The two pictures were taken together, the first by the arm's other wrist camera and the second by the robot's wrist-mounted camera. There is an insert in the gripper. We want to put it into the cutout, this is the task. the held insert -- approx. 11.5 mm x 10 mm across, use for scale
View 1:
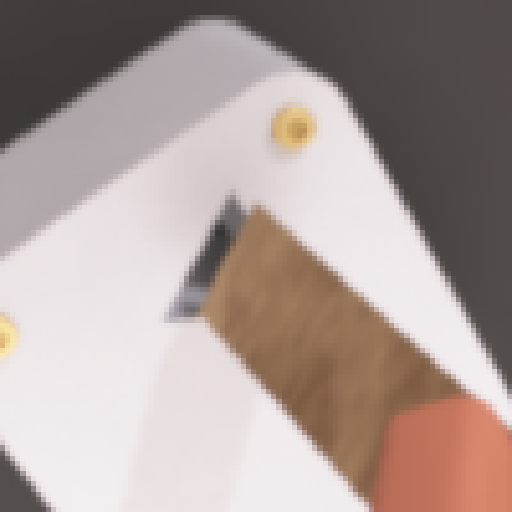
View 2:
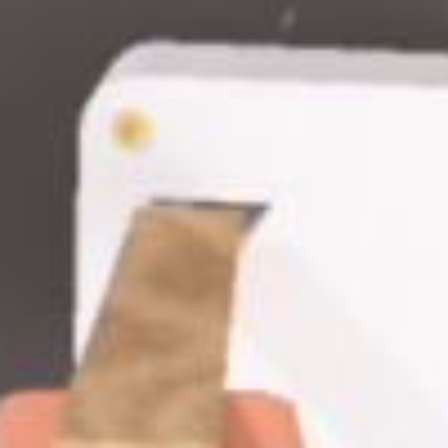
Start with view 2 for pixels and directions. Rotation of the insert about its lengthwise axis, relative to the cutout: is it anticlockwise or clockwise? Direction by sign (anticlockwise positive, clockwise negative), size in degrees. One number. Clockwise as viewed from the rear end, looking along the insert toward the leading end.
2

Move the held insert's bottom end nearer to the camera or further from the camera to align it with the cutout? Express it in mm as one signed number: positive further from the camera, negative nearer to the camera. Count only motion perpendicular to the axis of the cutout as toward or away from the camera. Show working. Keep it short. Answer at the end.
View 2: leading end at (188, 235), cutout at (208, 235)
View 1: leading end at (254, 267), cutout at (231, 273)
Let g be the gap along the axis, d the offset away from view 2's camera, and s the offset to the right in view 2
s ≈ -2.2 mm
In view 2 it looks 0.3 mm out along the axis: 0.28 g + 0.96 d + 0.02 s = 0.3
In view 1 it looks 1.0 mm out along the axis: 0.46 g - 0.28 d + 0.84 s = 1.0
Solving: g = 5.4 mm, d = -1.2 mm
Answer: 1.2
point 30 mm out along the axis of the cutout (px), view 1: (354, 399)
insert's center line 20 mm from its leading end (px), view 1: (336, 348)
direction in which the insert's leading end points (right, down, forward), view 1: [-0.44, -0.39, 0.81]
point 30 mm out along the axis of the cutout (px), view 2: (193, 327)
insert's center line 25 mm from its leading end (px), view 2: (172, 311)
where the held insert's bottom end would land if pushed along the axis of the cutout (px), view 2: (191, 221)
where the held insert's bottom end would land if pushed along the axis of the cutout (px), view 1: (235, 248)
